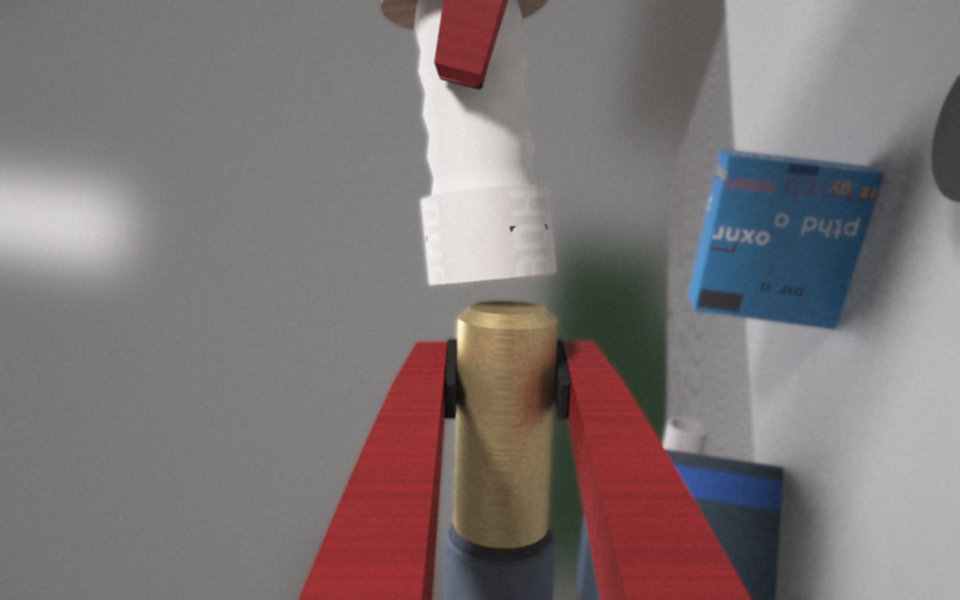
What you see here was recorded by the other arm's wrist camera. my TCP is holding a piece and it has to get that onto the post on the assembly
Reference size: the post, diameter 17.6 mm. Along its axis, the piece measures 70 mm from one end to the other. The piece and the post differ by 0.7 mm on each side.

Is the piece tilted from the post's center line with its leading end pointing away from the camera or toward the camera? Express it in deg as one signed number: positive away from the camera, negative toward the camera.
-7
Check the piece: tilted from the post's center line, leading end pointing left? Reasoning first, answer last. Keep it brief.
Leading end at (492, 280)
30 mm back along its center line: (477, 119)
If it were straight, that would be at (497, 115)
The difference has a component of 20.8 px left
At about 5.46 px/mm, that's 20.8 / 5.46 = 3.8 mm
Its rear end leans asin(3.8 / 30) = 7° that way, so its leading end points right
Answer: no
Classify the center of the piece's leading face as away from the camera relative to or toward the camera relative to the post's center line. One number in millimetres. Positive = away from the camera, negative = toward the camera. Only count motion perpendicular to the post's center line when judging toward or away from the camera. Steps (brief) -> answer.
Leading end at (492, 280), post at (508, 307)
Gap along the axis ≈ 3.6 mm
Pushed straight on, it lands at (492, 298)
Its miss has a component of 8.2 px away from the camera
Scale that way ≈ 0.95 px/mm
Offset = 8.2 / 0.95 = 8.6 mm
Answer: 8.6
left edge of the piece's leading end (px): (429, 286)
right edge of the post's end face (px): (546, 308)
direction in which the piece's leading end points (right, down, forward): [0.10, 0.99, 0.04]
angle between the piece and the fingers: 22°
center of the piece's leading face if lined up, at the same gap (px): (508, 287)
